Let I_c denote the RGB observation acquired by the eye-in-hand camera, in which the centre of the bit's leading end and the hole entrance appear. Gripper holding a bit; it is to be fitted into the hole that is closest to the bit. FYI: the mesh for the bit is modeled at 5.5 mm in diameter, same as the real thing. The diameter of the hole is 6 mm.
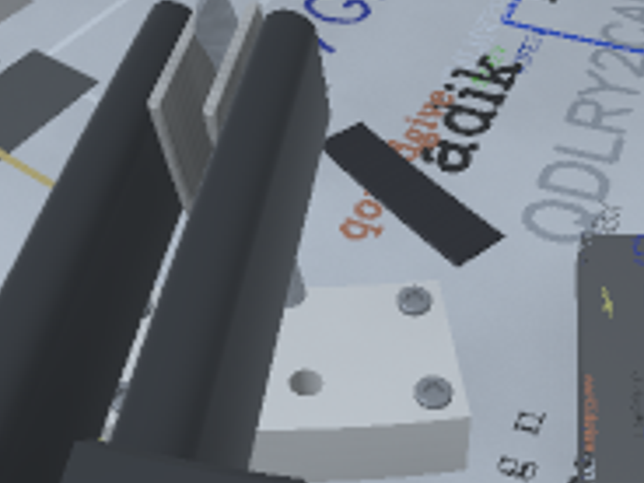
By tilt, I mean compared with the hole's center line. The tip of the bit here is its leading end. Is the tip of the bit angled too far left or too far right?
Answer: Too far right
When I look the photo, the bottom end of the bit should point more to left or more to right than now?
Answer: left
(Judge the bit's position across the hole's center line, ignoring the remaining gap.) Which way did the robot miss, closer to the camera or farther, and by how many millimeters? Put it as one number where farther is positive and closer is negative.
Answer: +1.4 mm
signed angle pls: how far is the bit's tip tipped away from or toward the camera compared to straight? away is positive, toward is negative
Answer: +3.0°
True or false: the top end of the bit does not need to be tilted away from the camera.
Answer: False
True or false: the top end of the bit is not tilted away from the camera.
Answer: True
